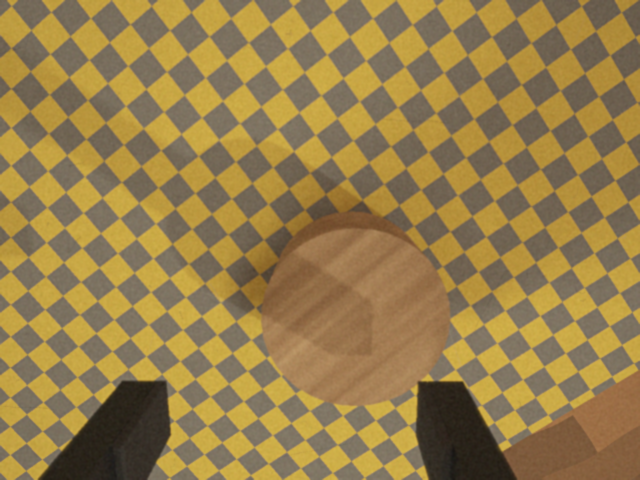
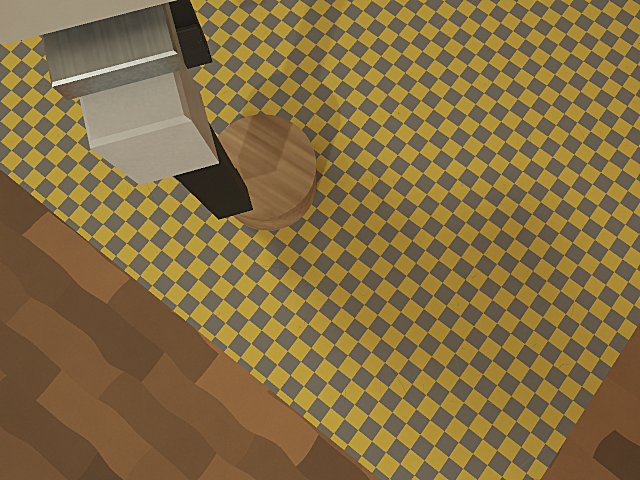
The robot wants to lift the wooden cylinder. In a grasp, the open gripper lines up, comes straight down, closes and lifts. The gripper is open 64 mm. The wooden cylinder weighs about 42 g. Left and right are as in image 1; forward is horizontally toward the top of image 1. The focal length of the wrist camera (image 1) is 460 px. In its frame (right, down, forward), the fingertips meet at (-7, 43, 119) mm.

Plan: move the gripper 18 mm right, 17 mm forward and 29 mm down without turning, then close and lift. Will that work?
Yes

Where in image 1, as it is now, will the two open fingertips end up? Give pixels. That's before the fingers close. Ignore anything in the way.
(253, 306) and (458, 306)

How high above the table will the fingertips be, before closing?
19 mm

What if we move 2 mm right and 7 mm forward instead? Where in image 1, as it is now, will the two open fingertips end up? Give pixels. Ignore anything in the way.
(176, 382) and (426, 383)

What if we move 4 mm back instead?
(170, 421) and (415, 422)

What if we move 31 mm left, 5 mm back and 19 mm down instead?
(91, 385) and (301, 386)
